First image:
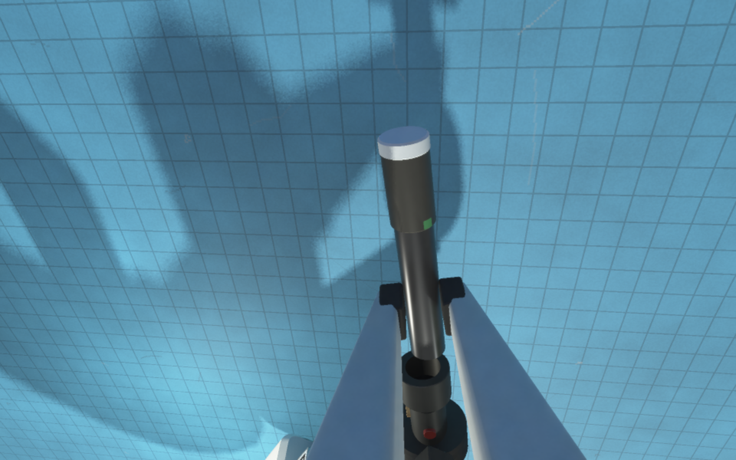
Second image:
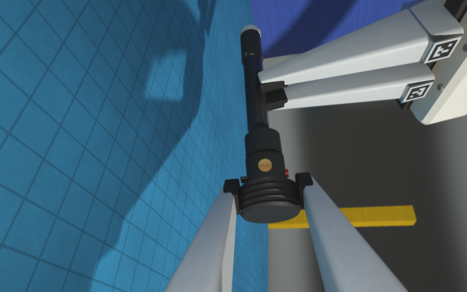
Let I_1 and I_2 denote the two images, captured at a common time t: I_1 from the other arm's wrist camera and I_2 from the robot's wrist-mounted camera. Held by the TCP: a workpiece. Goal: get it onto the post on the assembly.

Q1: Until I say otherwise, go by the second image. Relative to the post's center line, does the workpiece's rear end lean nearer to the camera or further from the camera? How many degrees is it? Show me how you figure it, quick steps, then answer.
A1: If it were straight, the workpiece would be seen about 59° from end-on
It's seen about 58° from end-on
Its rear end leans 59 - 58 = 1° nearer to the camera, so its leading end points further from the camera
Answer: Nearer, 1°

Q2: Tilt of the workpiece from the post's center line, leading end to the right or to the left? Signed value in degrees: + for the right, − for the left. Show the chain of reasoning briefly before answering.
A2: Leading end at [262, 137]
30 mm back along its center line: [267, 184]
If it were straight, that would be at [266, 185]
The difference has a component of 0.8 px to the right
At about 1.89 px/mm, that's 0.8 / 1.89 = 0.4 mm
Its rear end leans asin(0.4 / 30) = 1° that way, so its leading end points to the left
Answer: -1

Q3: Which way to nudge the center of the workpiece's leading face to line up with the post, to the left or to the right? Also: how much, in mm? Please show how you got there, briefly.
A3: Leading end at [262, 137], post at [258, 128]
Gap along the axis ≈ 8.0 mm
Pushed straight on, it lands at [260, 125]
Its miss has a component of 2.9 px to the right
Scale that way ≈ 1.68 px/mm
Offset = 2.9 / 1.68 = 1.7 mm
Answer: Left, 1.7 mm

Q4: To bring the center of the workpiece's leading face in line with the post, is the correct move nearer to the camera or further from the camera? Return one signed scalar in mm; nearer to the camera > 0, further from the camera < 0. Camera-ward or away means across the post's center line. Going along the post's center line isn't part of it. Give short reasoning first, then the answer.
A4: The second image: leading end at [262, 137], post at [258, 128]
The first image: leading end at [422, 366], post at [428, 347]
Let g be the gap along the axis, d the offset away from the second image's camera, and s the offset to the right in the second image
s ≈ 1.7 mm
In the second image it looks 5.2 mm out along the axis: 0.84 g + 0.54 d = 5.2
In the first image it looks -2.9 mm across the axis (right is positive): 1.0 d + 0.01 s = -2.9
Solving: g = 8.1 mm, d = -2.9 mm
Answer: -2.9
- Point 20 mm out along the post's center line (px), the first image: [432, 384]
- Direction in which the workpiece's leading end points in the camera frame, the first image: [-0.14, -0.86, -0.49]
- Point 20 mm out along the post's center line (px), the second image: [260, 157]
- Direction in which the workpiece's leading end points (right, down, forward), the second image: [-0.05, -0.86, 0.51]
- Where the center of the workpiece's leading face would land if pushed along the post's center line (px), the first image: [420, 351]

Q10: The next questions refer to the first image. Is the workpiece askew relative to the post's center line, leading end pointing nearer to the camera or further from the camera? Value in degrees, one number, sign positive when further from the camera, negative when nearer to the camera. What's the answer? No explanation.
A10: 1

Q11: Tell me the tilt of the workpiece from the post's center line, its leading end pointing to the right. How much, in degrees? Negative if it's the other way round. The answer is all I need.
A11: 1
